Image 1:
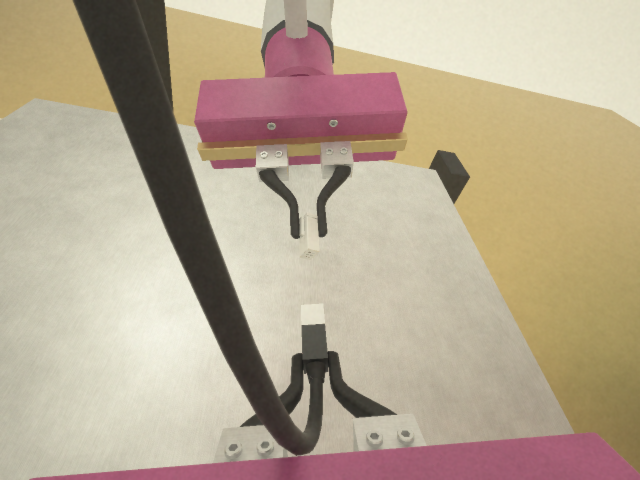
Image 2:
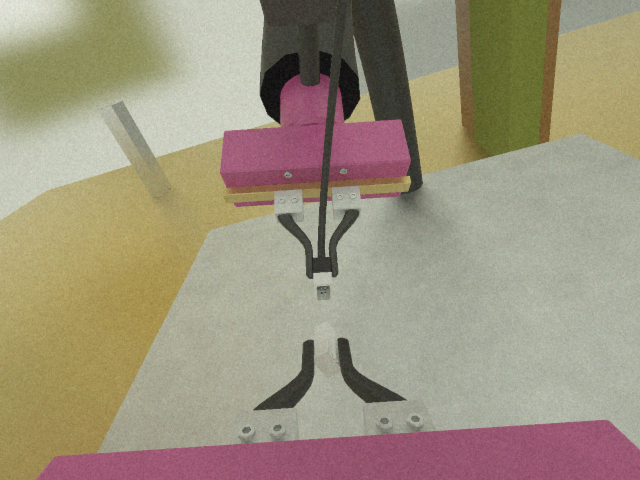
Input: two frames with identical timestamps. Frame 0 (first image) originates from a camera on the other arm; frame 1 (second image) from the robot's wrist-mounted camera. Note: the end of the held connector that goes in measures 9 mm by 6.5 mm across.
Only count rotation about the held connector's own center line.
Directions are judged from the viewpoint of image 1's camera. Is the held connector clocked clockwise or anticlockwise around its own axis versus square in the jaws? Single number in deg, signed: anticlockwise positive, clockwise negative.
-30.8
